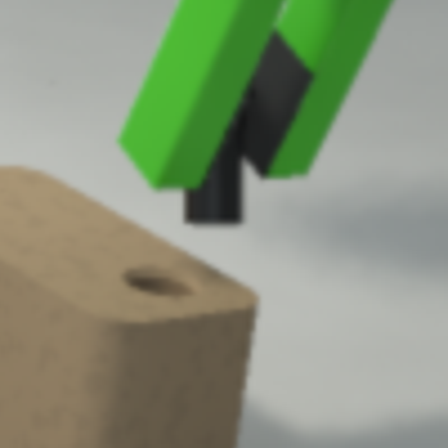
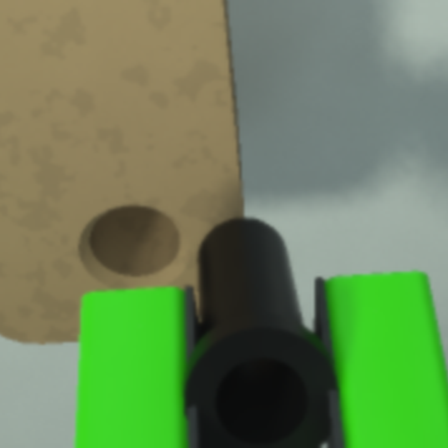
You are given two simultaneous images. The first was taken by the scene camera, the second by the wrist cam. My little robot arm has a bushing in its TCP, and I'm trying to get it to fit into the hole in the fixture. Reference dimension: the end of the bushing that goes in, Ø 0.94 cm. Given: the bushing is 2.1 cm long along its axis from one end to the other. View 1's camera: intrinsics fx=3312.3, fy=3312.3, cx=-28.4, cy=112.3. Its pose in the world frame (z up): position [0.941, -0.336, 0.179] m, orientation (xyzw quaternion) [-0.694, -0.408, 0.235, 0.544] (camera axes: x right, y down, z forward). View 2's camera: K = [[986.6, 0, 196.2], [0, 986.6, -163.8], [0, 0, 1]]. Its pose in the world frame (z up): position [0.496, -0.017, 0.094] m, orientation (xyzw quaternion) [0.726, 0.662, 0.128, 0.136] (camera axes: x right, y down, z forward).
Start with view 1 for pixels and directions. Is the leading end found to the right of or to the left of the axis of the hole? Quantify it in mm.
right, 6.5 mm
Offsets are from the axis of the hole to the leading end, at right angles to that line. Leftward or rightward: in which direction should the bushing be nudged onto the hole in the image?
Leftward
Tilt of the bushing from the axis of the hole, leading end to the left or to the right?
right
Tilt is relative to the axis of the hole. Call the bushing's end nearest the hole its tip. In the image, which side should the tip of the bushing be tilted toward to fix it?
Left
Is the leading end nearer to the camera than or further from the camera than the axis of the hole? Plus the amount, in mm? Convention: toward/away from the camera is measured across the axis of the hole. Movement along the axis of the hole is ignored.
further, 10.8 mm
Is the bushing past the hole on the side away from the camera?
Yes
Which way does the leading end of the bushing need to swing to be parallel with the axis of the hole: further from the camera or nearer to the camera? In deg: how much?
further, 13°
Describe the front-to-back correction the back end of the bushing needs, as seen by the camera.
Leaning toward the camera
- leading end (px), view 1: x=213, y=223
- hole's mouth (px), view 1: x=162, y=281
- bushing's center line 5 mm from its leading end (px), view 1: x=214, y=190
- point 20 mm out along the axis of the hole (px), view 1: x=180, y=157
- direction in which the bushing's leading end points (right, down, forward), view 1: [0.00, 1.00, 0.06]
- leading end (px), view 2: x=242, y=261
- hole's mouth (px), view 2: x=134, y=249
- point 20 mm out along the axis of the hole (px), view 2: x=122, y=414
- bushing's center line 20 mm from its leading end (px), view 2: x=260, y=390
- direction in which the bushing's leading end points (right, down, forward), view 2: [-0.03, -0.10, 0.99]
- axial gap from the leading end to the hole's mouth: 6.9 mm
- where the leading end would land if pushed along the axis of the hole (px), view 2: x=239, y=212
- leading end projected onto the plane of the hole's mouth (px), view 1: x=207, y=264
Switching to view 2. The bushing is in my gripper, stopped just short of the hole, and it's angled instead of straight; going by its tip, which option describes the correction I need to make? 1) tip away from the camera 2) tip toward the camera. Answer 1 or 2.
2
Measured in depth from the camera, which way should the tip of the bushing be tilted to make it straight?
Toward the camera
